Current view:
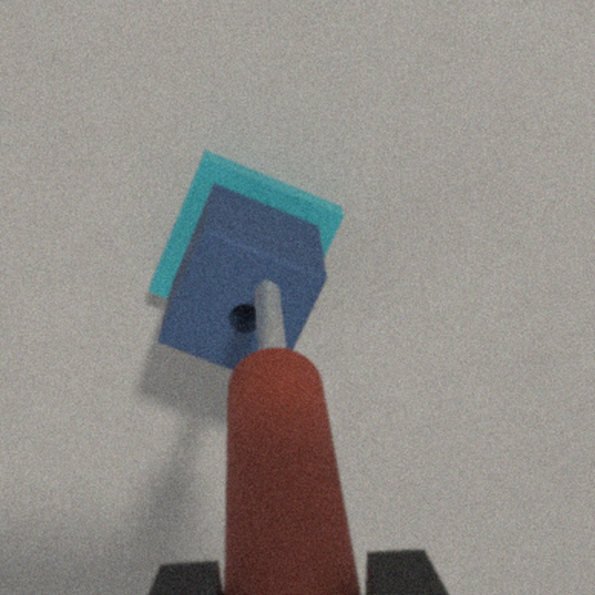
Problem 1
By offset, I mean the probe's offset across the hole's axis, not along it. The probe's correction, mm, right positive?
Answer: -2.8 mm
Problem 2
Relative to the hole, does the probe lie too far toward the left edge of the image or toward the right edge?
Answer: It lies too far toward the right edge.
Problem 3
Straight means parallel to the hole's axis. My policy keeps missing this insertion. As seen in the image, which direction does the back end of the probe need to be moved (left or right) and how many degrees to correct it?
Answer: Left, 2 degrees
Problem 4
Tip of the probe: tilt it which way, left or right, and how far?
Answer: 2° to the right
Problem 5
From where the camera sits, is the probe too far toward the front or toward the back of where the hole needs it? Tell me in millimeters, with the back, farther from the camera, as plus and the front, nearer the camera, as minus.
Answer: -7.9 mm
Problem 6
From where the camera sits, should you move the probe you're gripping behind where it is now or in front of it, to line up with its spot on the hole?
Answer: Behind
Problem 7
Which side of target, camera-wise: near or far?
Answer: Near.
